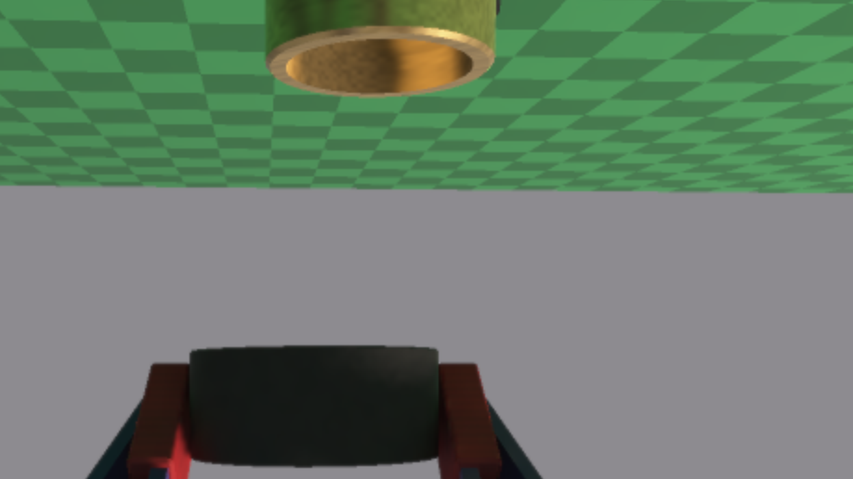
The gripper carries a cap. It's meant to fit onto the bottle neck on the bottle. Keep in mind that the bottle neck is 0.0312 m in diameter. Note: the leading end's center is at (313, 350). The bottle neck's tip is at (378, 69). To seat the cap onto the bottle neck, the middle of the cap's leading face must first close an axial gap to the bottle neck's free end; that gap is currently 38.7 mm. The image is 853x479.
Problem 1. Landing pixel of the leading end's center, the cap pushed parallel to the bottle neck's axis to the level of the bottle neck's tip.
(313, 79)

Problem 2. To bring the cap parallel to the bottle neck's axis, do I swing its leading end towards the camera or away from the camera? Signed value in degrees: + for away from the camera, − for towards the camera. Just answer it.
-4

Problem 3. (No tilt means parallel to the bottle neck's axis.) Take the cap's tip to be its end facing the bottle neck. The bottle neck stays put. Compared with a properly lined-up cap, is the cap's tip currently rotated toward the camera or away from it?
The tip is rotated 4° away from the camera.

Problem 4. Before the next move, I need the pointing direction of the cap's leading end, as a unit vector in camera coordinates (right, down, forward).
[-0.01, -1.00, -0.04]

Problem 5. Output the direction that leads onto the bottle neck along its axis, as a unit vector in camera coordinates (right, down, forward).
[0.00, -0.99, -0.11]

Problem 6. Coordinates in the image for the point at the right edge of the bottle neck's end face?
(488, 67)

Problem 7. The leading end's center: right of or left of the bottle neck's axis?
Left

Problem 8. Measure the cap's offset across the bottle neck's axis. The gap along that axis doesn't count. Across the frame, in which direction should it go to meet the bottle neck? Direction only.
right

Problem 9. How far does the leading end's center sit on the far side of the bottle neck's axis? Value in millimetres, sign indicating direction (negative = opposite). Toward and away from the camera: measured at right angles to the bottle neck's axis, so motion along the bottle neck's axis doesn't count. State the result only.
+5
